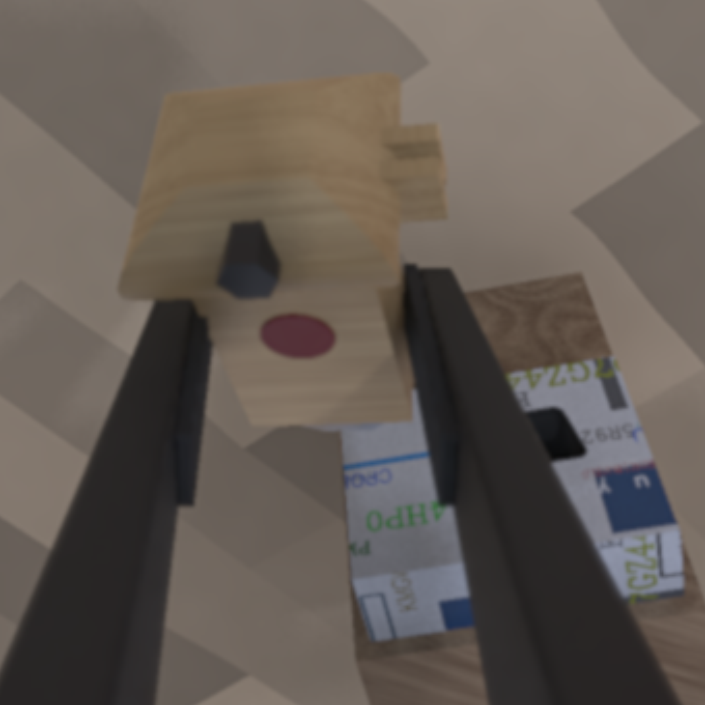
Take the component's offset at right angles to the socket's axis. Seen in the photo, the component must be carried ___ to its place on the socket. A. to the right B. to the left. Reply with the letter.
A
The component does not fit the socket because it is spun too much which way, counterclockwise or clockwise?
clockwise
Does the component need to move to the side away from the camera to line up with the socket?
Yes
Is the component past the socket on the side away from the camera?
No
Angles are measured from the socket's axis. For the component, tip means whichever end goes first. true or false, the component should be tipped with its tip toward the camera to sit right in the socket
true
